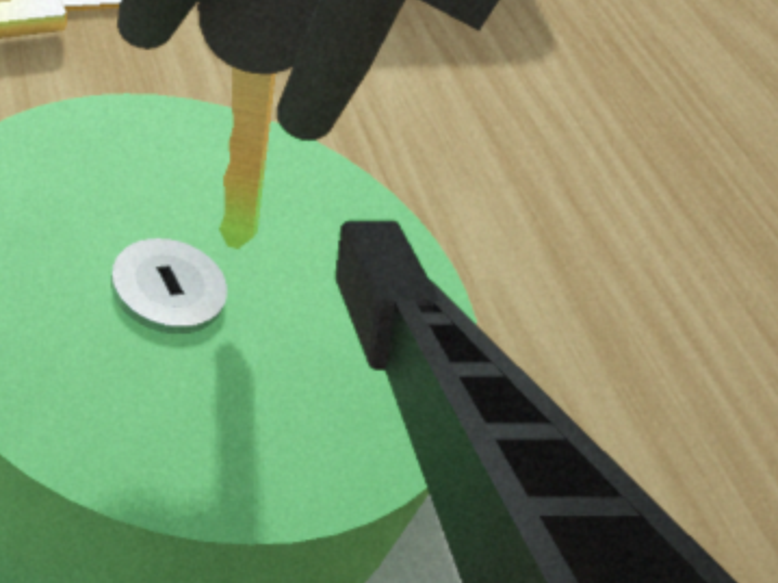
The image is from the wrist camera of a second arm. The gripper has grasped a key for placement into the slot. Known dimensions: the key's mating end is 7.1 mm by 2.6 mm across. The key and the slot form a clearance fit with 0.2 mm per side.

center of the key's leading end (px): (235, 245)
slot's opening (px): (170, 280)
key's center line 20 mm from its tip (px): (245, 144)
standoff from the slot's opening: 8.8 mm
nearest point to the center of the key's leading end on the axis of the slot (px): (180, 247)
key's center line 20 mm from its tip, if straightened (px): (265, 163)
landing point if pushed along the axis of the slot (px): (223, 277)

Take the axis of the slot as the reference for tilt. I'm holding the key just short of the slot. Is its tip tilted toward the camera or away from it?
Toward the camera.

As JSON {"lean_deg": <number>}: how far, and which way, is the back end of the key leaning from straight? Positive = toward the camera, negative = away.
{"lean_deg": -13.8}

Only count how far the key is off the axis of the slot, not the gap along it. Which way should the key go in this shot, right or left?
It should go left.

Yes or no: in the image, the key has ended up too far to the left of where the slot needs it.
No

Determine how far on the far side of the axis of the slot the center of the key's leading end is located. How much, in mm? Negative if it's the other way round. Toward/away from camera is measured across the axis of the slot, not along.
+5.3

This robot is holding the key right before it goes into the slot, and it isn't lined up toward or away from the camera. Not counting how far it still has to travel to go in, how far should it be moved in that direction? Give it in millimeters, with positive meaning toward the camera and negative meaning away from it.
+5.3 mm

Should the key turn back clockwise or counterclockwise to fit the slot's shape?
clockwise

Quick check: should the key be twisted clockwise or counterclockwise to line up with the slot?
clockwise
